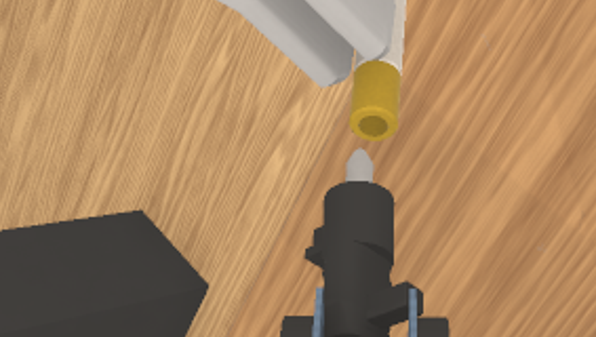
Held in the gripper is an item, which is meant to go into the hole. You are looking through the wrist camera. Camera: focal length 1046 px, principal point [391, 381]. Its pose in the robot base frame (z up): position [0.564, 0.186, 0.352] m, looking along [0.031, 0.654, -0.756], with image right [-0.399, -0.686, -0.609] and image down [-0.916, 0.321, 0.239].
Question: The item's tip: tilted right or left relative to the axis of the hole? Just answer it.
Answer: Left
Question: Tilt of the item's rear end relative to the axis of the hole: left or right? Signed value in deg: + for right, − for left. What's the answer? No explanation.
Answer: 3
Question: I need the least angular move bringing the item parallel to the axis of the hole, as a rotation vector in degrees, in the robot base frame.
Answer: [1, 5, 1]
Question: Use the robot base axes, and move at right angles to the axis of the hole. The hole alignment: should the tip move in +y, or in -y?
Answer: -y
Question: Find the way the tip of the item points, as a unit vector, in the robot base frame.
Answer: [0.84, -0.02, -0.54]
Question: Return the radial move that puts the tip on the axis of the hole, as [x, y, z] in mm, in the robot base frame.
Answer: [-0.7, -1.0, -0.9]
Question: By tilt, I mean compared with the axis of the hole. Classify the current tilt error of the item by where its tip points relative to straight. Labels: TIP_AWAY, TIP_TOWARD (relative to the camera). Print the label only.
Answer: TIP_TOWARD
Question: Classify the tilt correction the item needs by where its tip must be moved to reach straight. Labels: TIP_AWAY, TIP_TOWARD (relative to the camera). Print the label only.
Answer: TIP_AWAY
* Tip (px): [360, 152]
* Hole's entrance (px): [373, 126]
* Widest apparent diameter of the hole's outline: 30 px
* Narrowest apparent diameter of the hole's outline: 21 px
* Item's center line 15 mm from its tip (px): [358, 245]
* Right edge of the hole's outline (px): [388, 127]
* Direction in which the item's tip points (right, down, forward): [0.00, -0.91, 0.42]
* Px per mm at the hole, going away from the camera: 5.0
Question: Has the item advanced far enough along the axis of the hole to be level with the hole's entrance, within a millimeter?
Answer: No
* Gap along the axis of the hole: 0.005 m
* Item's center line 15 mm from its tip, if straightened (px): [352, 240]
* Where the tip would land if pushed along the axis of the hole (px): [362, 125]
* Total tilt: 5°
